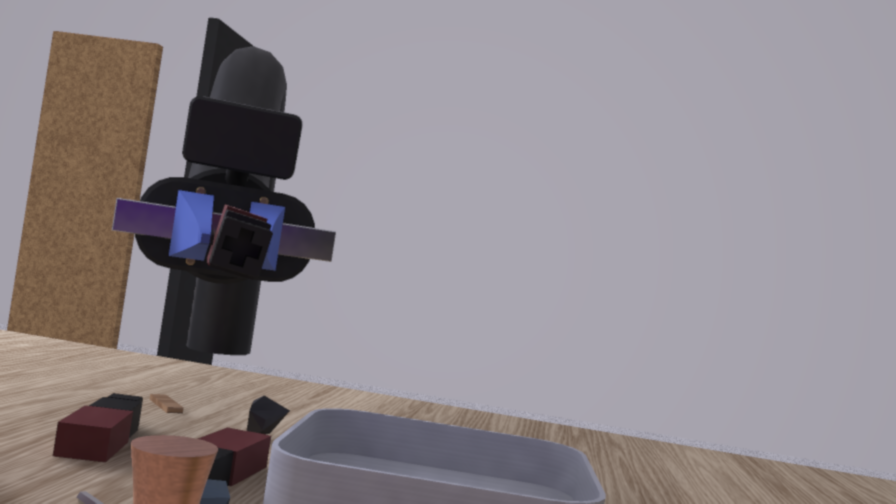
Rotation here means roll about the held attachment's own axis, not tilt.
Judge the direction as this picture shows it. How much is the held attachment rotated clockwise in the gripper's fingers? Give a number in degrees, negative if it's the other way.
+9
